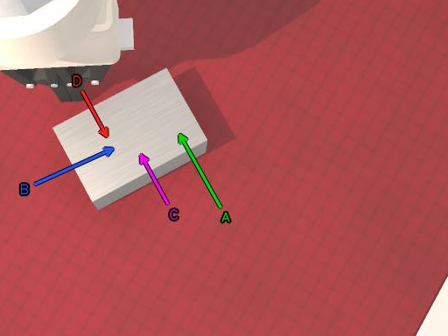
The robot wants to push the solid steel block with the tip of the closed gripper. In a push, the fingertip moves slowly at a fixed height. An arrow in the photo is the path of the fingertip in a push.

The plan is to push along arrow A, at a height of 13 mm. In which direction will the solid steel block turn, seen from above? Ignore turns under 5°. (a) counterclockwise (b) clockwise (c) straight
a
